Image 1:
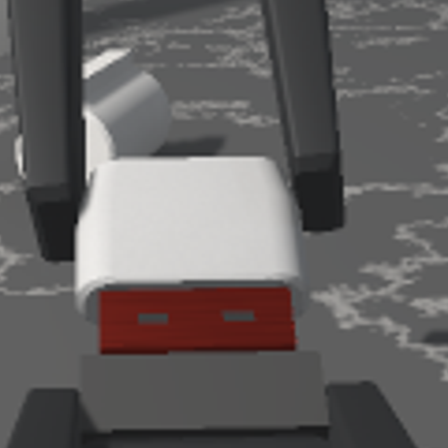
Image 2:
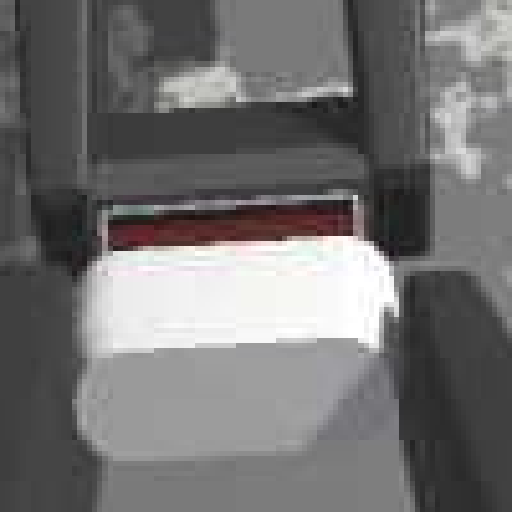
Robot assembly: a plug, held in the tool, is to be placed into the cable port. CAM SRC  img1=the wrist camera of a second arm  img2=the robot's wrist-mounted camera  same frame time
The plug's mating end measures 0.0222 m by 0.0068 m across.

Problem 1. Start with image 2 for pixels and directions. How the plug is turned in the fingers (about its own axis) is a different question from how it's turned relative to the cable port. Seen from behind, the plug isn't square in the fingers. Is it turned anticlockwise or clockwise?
anticlockwise

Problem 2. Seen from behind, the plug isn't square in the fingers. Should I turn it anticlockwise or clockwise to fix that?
clockwise
